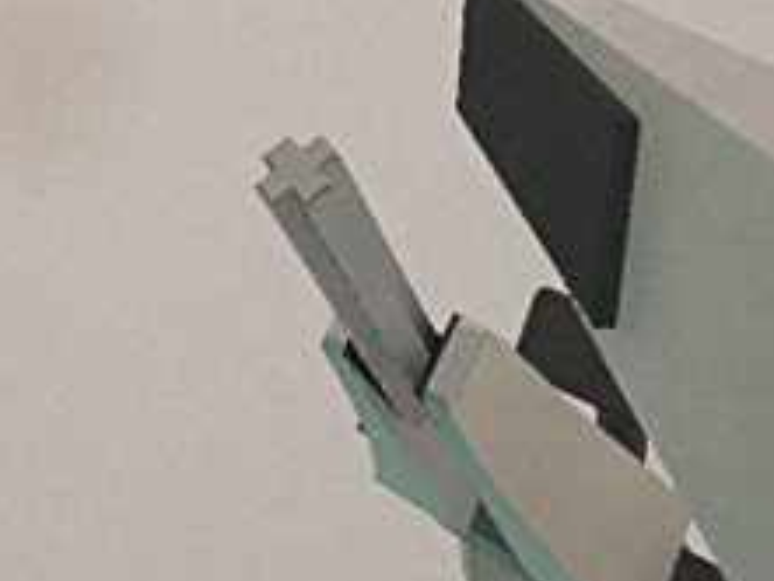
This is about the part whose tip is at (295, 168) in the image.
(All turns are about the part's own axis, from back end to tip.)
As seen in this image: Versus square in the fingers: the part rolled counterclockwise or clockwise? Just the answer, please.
Clockwise
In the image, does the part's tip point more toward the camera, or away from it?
Toward
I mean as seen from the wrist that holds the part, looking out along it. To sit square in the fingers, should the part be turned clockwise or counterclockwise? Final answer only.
Clockwise
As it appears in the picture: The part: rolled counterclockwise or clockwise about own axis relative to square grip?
Clockwise
